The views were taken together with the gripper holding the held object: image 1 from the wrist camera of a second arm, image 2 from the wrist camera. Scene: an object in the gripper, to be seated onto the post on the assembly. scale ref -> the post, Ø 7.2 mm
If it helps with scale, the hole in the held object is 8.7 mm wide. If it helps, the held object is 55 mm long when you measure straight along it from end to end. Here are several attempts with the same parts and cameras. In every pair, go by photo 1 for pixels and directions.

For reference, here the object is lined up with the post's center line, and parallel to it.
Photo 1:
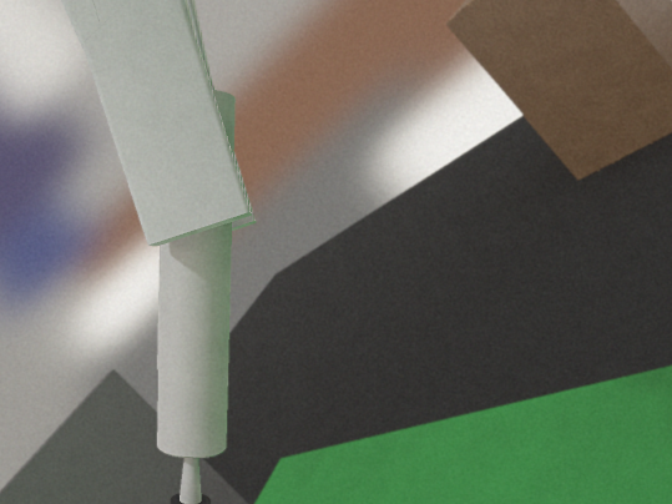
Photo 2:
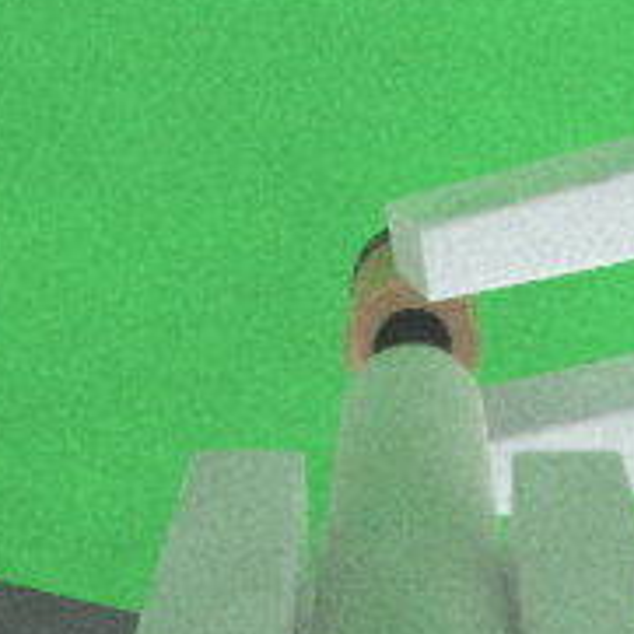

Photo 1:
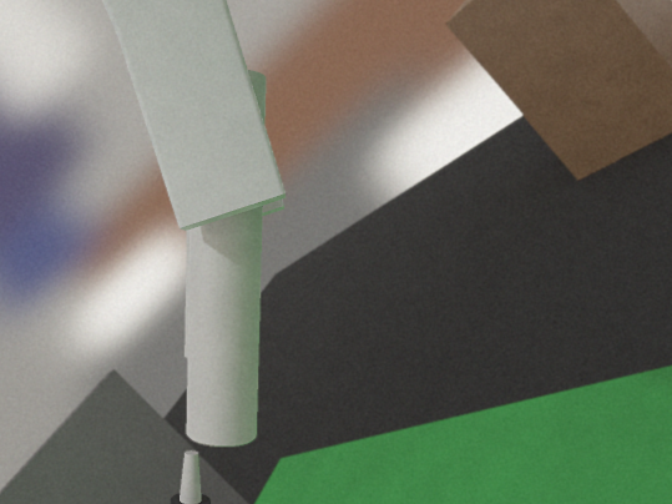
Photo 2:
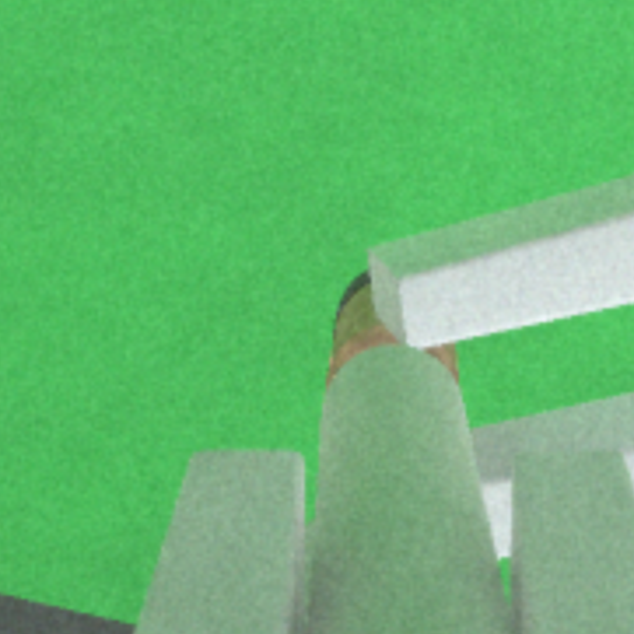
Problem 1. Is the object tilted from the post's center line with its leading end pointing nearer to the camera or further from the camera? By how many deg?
further, 2°
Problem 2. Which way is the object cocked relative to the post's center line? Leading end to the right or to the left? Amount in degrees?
0°
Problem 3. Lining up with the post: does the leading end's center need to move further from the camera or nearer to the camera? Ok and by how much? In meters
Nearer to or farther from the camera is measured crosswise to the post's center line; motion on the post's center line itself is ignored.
further, 0.0008 m
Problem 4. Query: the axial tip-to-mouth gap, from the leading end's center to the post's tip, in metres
0.0032 m

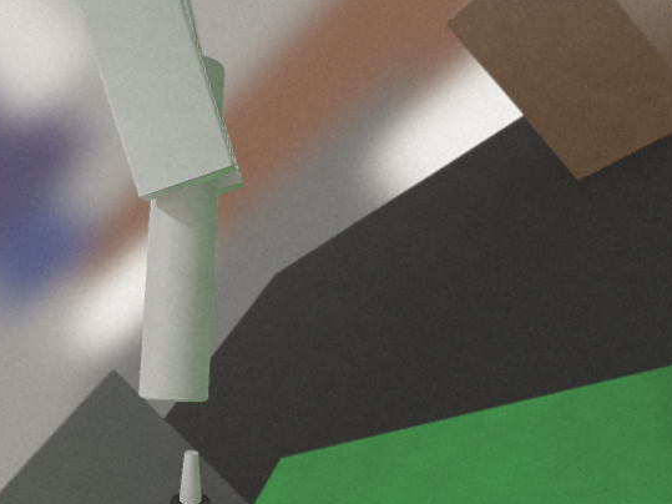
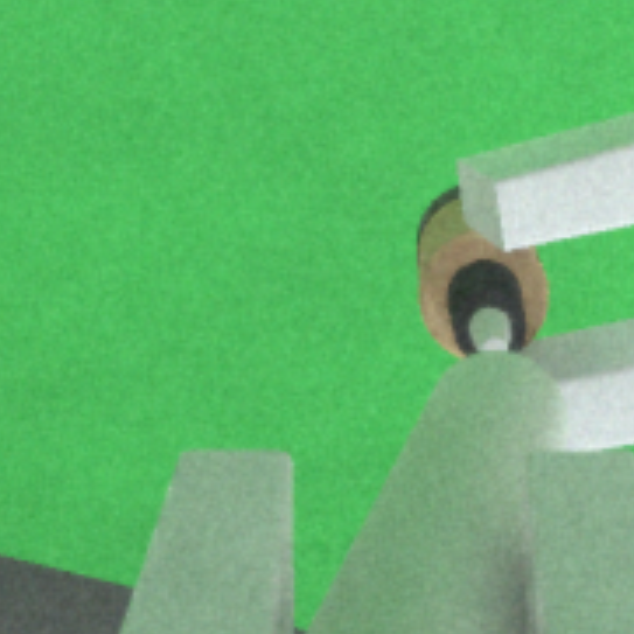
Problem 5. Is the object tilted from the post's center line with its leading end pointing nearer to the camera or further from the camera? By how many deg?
nearer, 9°
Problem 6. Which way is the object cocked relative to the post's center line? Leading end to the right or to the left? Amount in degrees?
left, 2°
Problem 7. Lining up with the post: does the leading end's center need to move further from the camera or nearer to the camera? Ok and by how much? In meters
nearer, 0.0006 m
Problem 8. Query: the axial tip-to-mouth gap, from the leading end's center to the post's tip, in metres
0.0086 m

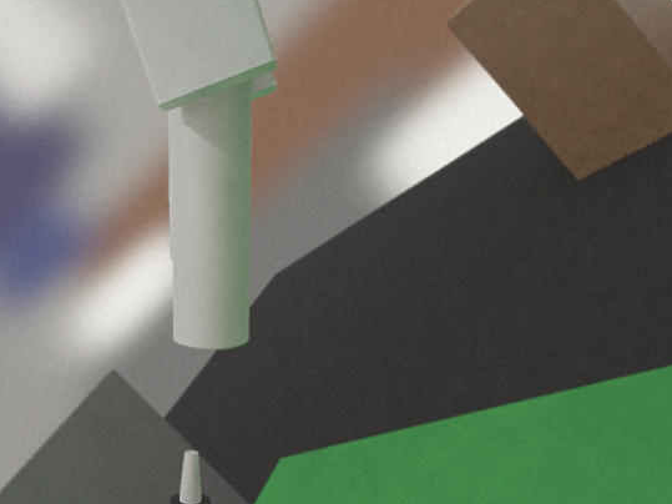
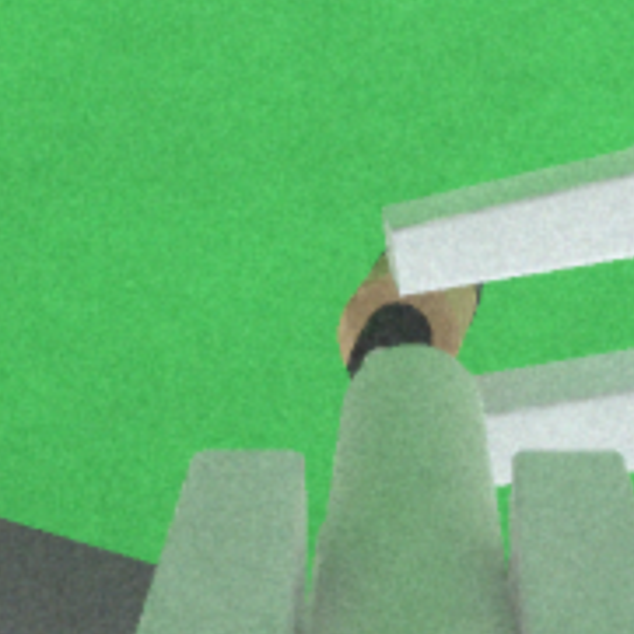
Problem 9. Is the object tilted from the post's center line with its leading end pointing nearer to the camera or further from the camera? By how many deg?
further, 7°
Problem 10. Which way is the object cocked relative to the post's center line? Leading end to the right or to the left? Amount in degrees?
right, 1°
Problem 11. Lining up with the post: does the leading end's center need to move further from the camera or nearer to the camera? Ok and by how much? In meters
further, 0.0067 m
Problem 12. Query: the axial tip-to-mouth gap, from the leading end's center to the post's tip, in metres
0.0192 m

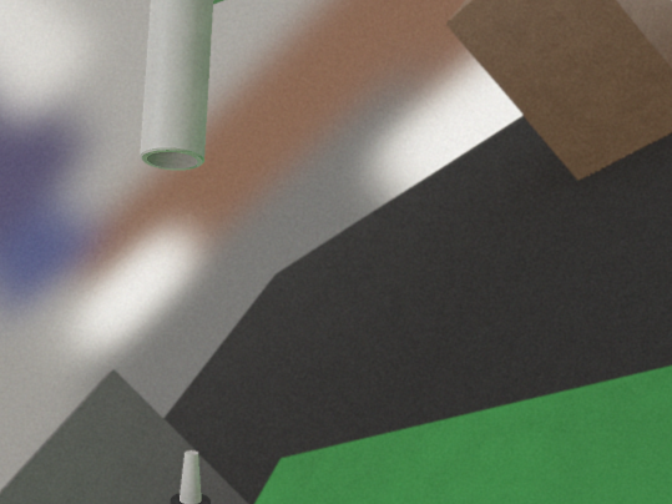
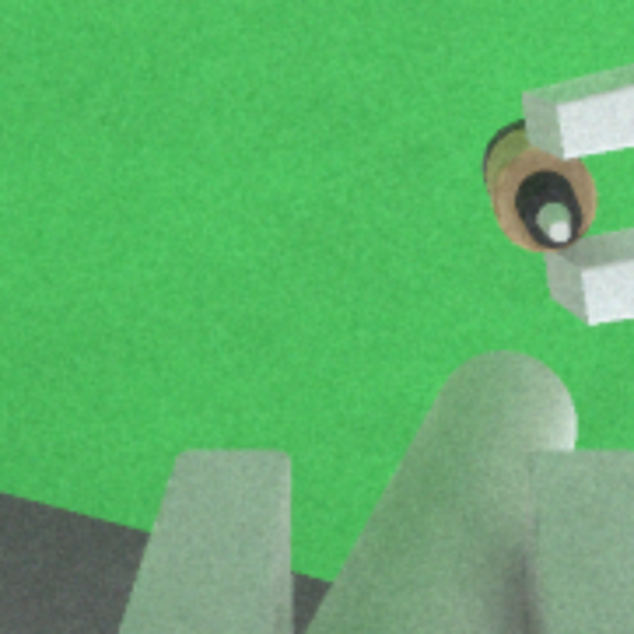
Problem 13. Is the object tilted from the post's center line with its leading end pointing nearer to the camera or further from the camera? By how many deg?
nearer, 9°
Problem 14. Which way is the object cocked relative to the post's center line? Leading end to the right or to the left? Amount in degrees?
left, 2°
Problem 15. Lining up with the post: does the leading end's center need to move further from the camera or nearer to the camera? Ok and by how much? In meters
nearer, 0.0092 m
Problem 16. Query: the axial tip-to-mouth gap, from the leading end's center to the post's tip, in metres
0.0478 m
